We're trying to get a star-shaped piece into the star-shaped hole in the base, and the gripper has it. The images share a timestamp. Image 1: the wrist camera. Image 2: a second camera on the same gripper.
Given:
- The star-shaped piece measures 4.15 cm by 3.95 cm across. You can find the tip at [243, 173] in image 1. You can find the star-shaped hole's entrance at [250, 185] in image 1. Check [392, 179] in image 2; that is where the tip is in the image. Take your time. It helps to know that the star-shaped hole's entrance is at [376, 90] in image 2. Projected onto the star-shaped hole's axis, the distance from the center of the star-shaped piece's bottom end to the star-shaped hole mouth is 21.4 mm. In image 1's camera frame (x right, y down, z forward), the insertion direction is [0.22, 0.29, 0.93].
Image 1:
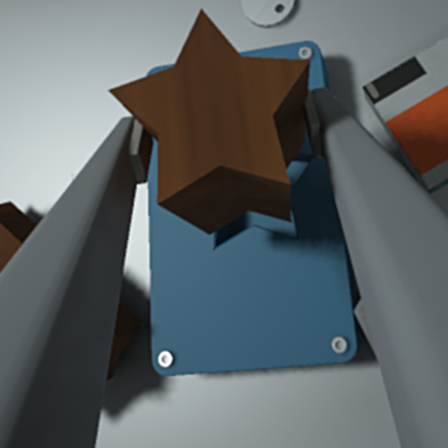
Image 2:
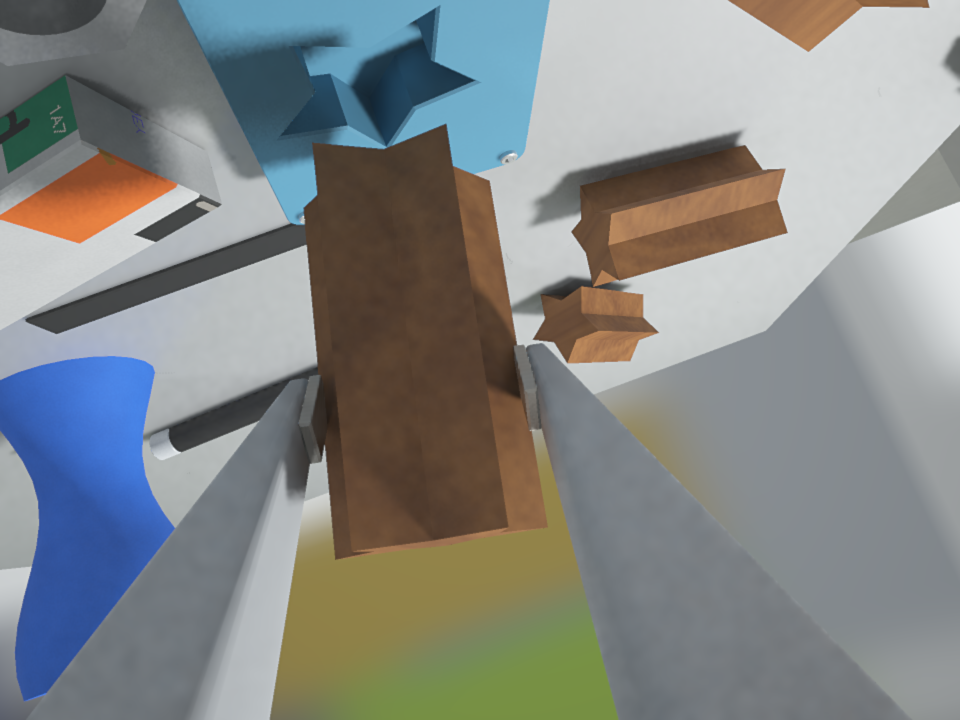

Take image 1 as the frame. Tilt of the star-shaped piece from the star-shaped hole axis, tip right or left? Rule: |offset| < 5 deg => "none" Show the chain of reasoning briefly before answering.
Tip at [243, 173]
50 mm back along its center line: [226, 136]
If it were straight, that would be at [188, 137]
The difference has a component of 37.2 px right
At about 3.96 px/mm, that's 37.2 / 3.96 = 9.4 mm
Its rear end leans asin(9.4 / 50) = 11° that way, so its tip points left
Answer: left
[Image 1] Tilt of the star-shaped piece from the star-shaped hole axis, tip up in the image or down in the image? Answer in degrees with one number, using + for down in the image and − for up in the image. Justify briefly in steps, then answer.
Tip at [243, 173]
50 mm back along its center line: [226, 136]
If it were straight, that would be at [188, 137]
The difference has a component of 0.1 px down in the image
At about 4.05 px/mm, that's 0.1 / 4.05 = 0.0 mm
Its rear end leans asin(0.0 / 50) = 0° that way
Answer: 0
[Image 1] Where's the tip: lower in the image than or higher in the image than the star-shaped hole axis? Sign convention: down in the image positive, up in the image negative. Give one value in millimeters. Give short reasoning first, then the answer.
Tip at [243, 173], star-shaped hole at [250, 185]
Gap along the axis ≈ 21.4 mm
Pushed straight in, it lands at [259, 183]
Its miss has a component of 1.6 px up in the image
Scale that way ≈ 2.83 px/mm
Offset = 1.6 / 2.83 = 0.6 mm
Answer: -0.6
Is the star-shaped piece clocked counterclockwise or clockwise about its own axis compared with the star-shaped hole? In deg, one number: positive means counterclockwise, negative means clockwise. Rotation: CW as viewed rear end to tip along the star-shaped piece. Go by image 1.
+3
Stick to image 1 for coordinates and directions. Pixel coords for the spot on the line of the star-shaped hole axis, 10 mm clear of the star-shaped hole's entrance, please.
[243, 180]
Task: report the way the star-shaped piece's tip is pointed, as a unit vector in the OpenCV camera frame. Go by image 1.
[0.03, 0.30, 0.95]
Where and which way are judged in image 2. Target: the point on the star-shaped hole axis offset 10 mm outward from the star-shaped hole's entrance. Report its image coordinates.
[390, 128]
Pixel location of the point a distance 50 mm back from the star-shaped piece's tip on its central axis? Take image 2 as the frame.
[421, 408]
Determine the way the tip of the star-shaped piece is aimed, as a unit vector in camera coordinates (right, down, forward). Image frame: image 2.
[-0.15, -0.95, 0.27]
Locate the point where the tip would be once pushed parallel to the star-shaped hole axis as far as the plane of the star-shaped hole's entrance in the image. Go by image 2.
[363, 94]
